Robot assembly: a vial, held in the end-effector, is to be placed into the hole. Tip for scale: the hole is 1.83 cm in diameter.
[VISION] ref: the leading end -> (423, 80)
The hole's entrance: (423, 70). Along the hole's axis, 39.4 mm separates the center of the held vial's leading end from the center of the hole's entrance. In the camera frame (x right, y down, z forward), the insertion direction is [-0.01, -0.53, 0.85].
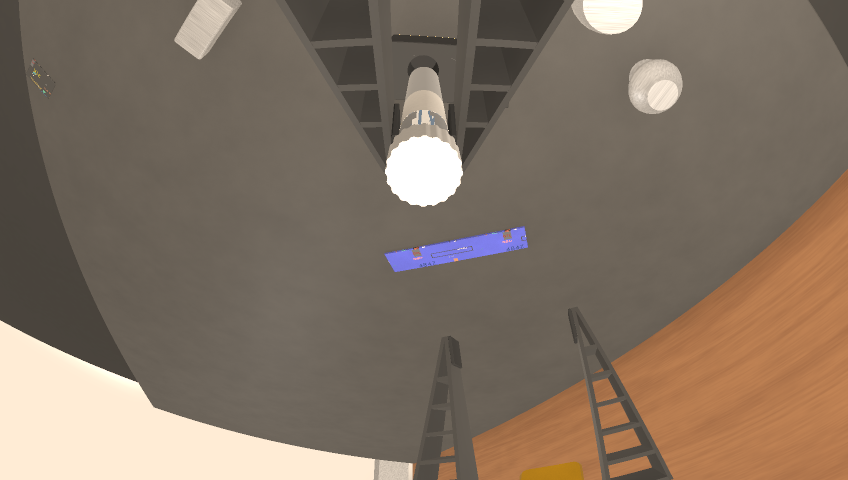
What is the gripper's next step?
It's lined up and straight, so slide it straight in.
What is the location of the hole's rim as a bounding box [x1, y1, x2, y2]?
[407, 55, 438, 85]
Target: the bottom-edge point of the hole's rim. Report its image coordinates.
(423, 85)
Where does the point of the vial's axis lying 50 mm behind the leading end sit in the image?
(423, 105)
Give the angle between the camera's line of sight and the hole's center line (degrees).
9°
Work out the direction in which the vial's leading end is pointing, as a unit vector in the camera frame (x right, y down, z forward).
[-0.02, -0.53, 0.85]
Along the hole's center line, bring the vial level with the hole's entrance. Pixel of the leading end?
(423, 68)
